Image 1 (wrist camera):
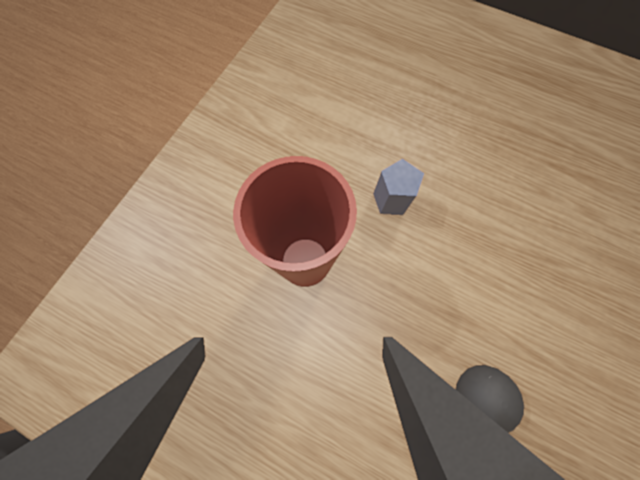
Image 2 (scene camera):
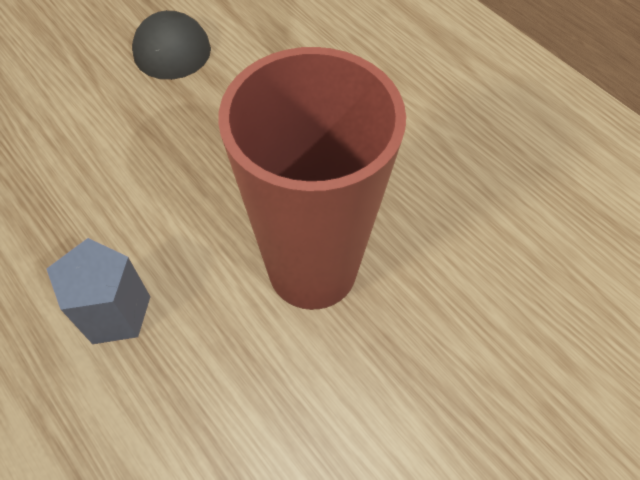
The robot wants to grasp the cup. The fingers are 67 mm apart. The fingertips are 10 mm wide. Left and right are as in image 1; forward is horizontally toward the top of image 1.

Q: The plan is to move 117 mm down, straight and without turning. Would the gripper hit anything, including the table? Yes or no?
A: No
